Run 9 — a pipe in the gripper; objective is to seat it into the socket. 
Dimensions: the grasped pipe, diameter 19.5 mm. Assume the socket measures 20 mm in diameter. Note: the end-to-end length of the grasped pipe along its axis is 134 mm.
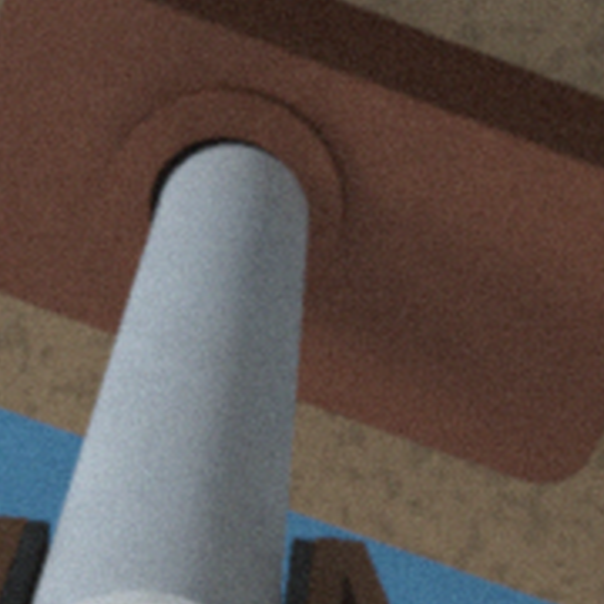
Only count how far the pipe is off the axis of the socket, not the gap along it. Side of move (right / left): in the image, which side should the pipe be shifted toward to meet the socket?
Left
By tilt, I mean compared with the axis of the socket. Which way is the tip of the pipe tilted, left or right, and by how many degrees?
Left, 2 degrees
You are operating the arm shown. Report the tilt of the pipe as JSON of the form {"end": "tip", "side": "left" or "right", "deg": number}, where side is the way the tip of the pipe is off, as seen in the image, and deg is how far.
{"end": "tip", "side": "left", "deg": 2}
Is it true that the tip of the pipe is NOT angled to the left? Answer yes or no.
no
